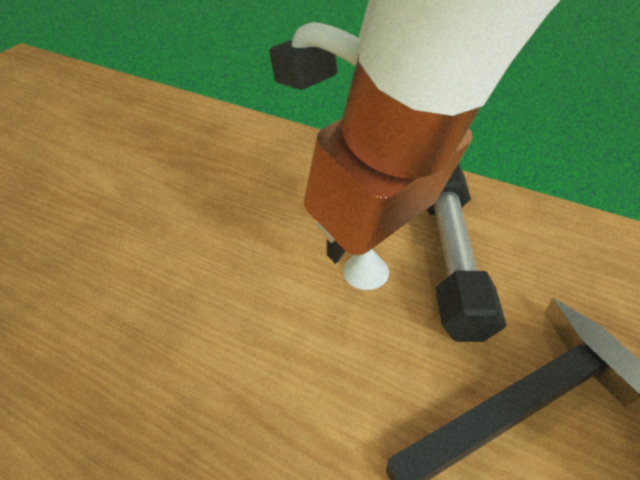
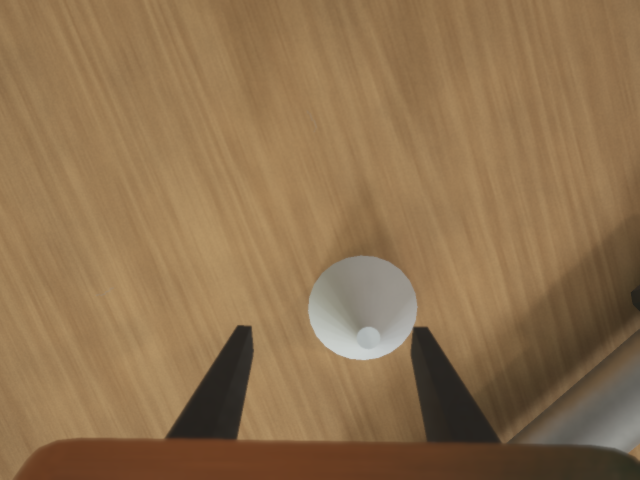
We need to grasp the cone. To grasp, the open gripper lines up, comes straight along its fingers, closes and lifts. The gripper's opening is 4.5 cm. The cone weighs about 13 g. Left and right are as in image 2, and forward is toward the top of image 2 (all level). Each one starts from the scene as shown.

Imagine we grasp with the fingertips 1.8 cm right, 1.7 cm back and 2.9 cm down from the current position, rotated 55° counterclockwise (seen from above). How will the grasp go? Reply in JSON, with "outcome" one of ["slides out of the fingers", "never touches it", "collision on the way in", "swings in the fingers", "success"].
{"outcome": "slides out of the fingers"}

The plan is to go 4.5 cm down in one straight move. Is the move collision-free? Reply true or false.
false
